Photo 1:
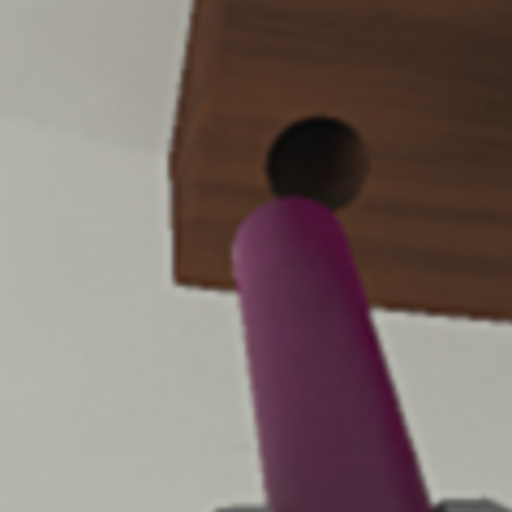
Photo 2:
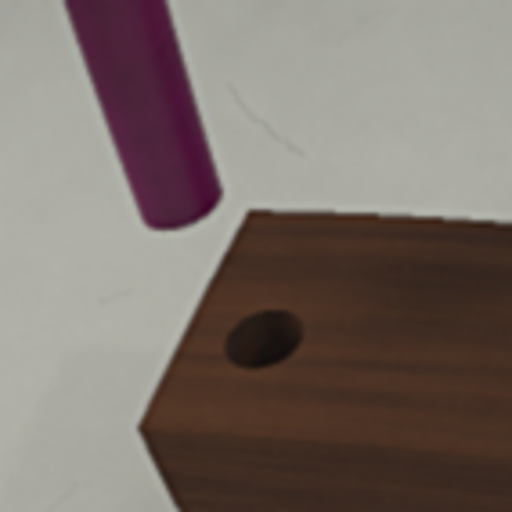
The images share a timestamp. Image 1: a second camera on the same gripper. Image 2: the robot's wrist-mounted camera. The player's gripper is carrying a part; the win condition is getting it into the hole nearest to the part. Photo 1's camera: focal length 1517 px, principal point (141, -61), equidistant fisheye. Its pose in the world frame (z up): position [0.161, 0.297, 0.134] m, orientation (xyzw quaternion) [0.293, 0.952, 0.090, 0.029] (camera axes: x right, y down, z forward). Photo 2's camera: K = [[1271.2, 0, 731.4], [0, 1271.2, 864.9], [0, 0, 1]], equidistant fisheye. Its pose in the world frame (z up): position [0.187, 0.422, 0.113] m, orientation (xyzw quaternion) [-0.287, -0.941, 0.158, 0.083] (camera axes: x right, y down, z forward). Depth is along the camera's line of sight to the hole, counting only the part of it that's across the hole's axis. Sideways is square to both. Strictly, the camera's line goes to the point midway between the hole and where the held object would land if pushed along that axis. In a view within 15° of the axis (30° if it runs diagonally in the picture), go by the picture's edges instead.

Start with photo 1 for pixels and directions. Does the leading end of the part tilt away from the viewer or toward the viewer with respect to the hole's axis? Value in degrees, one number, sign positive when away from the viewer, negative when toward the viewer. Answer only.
0

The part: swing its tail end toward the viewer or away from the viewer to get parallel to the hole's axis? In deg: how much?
0°

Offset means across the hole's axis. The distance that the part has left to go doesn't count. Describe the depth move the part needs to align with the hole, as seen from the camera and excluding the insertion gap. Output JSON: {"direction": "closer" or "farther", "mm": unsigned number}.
{"direction": "farther", "mm": 1}

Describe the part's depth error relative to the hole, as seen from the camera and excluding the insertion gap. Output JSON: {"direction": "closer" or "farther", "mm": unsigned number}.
{"direction": "closer", "mm": 1}
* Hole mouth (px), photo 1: (317, 166)
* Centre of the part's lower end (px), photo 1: (290, 252)
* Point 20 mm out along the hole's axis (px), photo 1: (353, 275)
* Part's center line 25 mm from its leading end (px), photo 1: (336, 455)
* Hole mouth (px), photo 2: (264, 338)
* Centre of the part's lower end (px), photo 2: (181, 202)
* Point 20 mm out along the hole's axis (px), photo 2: (212, 174)
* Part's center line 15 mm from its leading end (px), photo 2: (134, 60)
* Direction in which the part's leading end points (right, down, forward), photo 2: [-0.06, 0.35, 0.94]
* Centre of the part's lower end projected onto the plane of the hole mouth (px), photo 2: (228, 338)
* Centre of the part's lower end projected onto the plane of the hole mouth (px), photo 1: (269, 162)
